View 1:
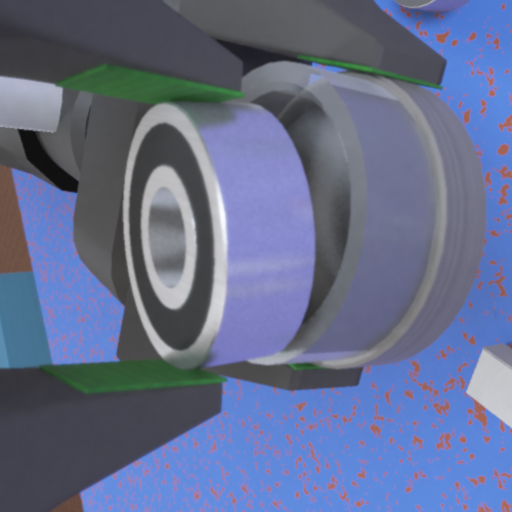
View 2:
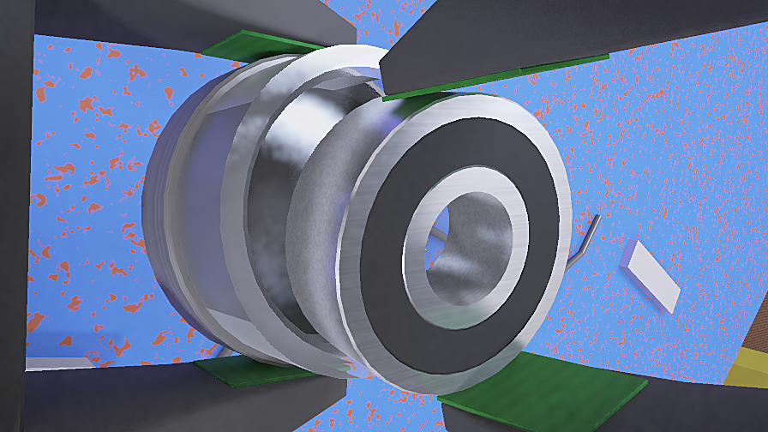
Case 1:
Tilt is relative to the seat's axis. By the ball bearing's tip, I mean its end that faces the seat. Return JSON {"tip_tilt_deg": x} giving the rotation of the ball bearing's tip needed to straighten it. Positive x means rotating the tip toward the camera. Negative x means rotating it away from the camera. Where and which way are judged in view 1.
{"tip_tilt_deg": -7}

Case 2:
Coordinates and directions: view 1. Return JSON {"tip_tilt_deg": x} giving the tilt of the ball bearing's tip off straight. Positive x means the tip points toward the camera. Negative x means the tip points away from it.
{"tip_tilt_deg": 7}

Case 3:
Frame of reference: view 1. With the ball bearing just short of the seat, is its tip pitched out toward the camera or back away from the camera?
Out toward the camera

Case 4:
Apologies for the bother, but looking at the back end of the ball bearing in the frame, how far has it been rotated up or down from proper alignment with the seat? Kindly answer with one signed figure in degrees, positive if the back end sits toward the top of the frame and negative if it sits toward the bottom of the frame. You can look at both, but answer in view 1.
-8°

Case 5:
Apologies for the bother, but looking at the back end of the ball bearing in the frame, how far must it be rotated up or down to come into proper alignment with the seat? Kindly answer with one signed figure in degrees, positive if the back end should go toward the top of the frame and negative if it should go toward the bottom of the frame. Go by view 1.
+8°

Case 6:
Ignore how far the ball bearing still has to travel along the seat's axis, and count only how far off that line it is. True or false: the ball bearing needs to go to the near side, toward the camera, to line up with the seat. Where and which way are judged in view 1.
False

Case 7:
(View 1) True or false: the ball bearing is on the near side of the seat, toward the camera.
True

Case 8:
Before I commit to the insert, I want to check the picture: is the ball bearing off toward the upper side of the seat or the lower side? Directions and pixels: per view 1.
It's off toward the lower side in the picture.
